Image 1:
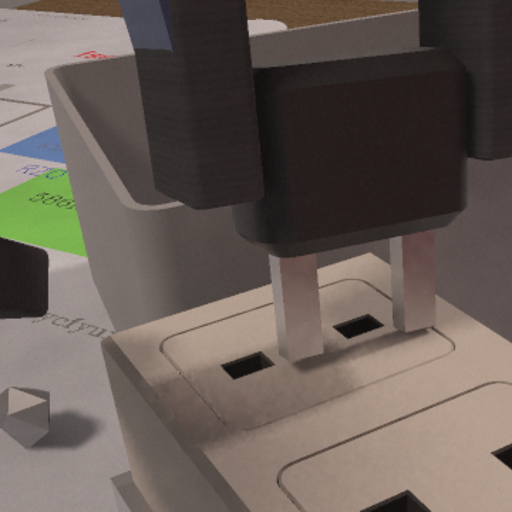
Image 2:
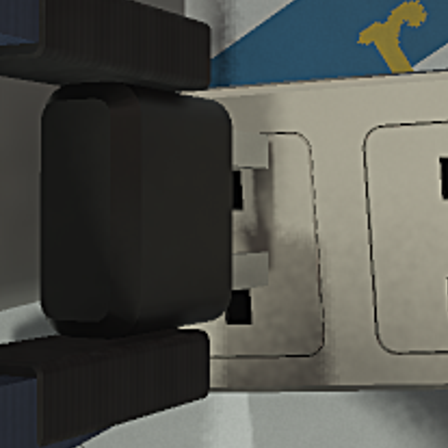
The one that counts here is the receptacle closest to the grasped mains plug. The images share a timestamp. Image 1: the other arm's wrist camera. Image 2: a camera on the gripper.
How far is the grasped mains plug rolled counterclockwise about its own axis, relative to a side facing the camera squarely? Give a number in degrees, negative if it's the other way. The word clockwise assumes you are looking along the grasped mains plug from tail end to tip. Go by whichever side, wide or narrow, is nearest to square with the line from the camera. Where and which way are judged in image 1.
27.8
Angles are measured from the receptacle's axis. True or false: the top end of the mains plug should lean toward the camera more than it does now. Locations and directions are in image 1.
True
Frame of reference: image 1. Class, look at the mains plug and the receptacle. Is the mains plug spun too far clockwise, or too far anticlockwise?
clockwise
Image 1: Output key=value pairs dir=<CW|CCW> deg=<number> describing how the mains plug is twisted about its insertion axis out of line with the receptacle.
dir=CW deg=2.6
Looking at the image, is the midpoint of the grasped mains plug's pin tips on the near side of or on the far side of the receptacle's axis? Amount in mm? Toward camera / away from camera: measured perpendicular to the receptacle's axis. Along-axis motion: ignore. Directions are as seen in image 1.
Near side, 2.6 mm
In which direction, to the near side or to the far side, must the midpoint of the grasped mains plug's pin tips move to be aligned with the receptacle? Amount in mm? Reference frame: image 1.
Far side, 2.6 mm
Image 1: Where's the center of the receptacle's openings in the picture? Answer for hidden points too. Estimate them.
(304, 345)
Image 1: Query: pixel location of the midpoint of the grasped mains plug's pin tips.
(359, 342)
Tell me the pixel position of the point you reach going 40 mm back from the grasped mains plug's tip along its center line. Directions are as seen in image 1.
(344, 94)
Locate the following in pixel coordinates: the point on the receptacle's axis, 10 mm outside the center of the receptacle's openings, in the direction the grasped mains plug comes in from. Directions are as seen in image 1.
(299, 293)
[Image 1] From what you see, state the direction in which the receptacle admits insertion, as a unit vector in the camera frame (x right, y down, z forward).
[0.06, 0.82, 0.57]
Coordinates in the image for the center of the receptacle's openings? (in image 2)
(233, 248)
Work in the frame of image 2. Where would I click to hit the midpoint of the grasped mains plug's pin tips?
(260, 210)
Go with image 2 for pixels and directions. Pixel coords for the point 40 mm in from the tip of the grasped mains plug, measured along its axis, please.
(103, 210)
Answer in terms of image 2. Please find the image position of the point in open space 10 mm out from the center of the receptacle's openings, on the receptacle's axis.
(207, 254)
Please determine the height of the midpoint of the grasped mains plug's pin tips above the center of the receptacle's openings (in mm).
1.4 mm
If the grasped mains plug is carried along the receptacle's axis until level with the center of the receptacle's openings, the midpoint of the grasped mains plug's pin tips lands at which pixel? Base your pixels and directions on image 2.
(263, 209)
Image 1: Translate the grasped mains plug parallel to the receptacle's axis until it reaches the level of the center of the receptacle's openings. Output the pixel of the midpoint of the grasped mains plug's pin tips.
(360, 349)
